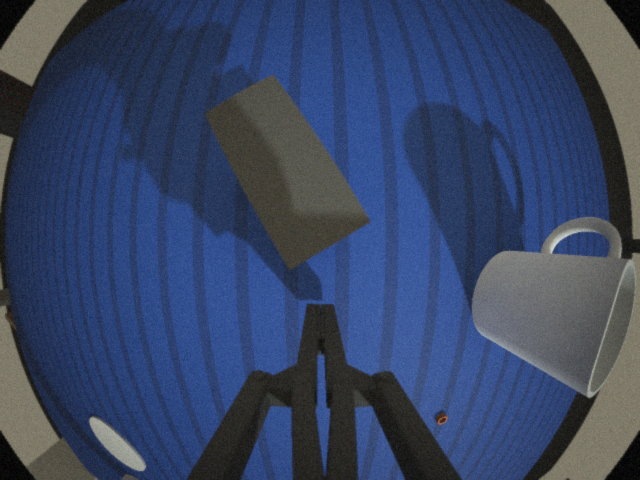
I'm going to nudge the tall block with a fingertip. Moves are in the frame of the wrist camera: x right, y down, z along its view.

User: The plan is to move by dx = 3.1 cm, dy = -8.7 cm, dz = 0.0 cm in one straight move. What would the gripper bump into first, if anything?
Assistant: The tall block

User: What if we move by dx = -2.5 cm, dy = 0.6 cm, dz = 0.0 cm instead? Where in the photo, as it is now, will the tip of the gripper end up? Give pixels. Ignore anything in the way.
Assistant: (277, 320)

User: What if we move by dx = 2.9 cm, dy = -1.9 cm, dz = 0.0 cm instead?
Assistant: (371, 278)
